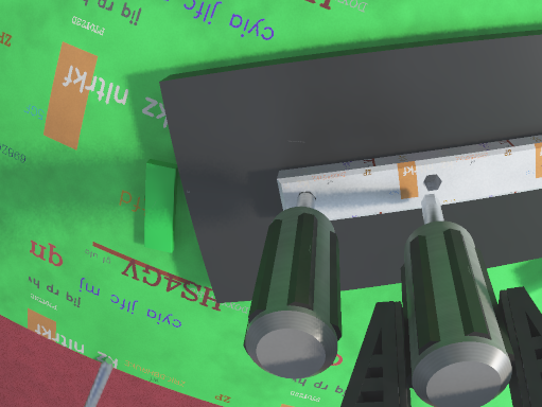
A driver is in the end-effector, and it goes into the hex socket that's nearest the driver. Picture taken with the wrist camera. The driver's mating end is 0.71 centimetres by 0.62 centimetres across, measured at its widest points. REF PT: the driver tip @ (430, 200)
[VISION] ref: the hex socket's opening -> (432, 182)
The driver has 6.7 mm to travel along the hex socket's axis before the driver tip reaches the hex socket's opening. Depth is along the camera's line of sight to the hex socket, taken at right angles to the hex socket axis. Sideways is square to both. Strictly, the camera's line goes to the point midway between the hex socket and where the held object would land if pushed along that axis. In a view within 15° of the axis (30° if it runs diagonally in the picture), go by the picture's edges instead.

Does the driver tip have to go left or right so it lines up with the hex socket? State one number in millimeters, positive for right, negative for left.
+3.6
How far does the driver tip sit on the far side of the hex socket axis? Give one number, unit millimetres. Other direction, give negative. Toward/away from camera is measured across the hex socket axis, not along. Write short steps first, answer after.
Tip at (430, 200), hex socket at (432, 182)
Gap along the axis ≈ 6.7 mm
Pushed straight in, it lands at (427, 193)
Its miss has a component of 8.1 px to the far side
Scale that way ≈ 2.28 px/mm
Offset = 8.1 / 2.28 = 3.6 mm
Final answer: +3.6
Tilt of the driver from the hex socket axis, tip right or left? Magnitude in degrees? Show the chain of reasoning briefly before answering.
Tip at (430, 200)
50 mm back along its center line: (443, 272)
If it were straight, that would be at (459, 270)
The difference has a component of 15.4 px left
At about 3.39 px/mm, that's 15.4 / 3.39 = 4.5 mm
Its tail end leans asin(4.5 / 50) = 5° that way, so its tip points right
Final answer: 5° right
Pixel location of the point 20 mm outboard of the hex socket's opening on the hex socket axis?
(442, 204)
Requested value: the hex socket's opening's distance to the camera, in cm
20.1 cm
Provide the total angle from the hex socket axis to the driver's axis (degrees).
6
